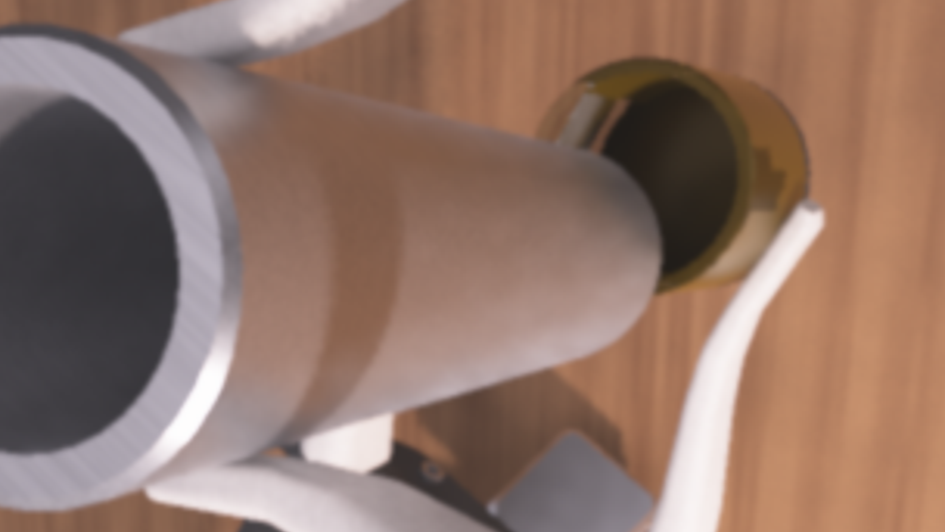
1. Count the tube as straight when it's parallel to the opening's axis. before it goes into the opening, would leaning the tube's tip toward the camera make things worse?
no

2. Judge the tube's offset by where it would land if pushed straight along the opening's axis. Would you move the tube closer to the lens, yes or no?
Yes

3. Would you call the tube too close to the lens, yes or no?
No

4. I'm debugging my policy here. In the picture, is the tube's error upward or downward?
Downward
